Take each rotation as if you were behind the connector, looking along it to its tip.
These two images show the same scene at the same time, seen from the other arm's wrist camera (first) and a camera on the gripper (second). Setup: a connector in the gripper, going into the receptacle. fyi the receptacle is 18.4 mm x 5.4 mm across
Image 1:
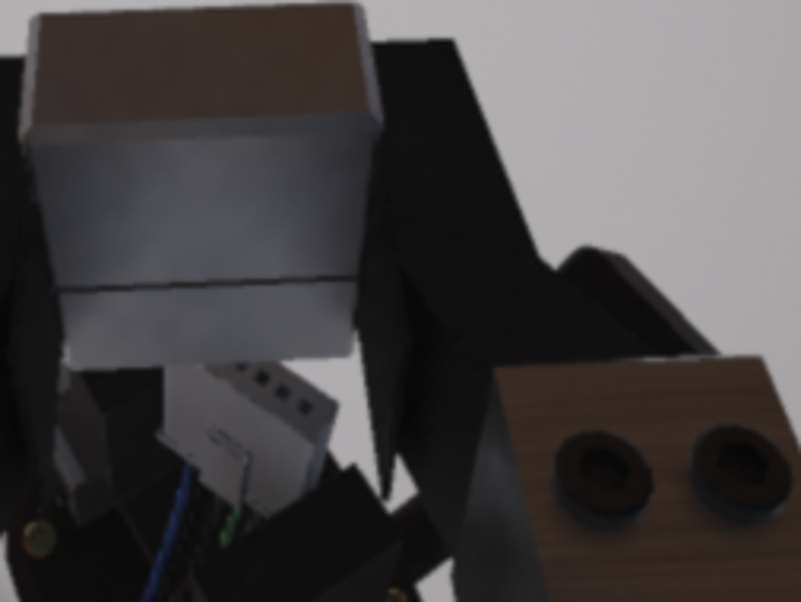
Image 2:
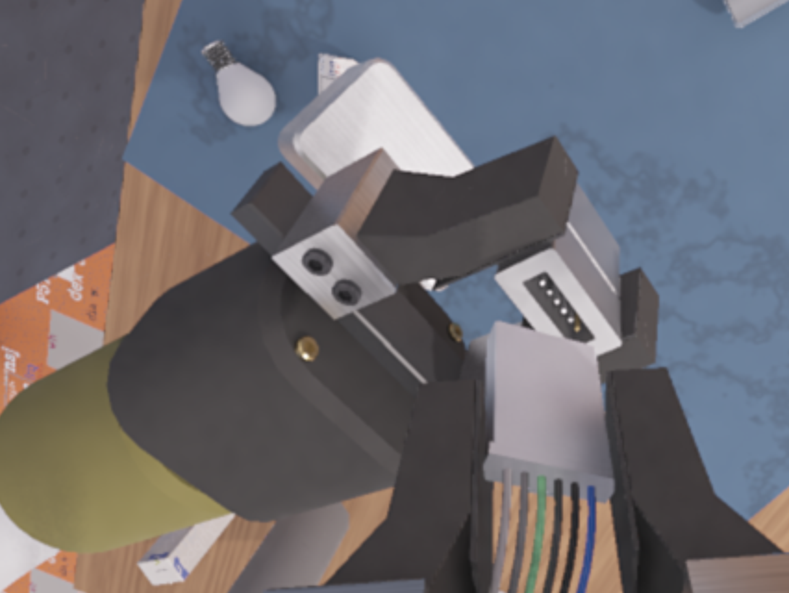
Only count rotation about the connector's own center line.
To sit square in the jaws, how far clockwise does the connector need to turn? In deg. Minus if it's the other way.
-23

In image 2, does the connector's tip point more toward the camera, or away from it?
away

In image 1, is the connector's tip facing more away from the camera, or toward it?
toward
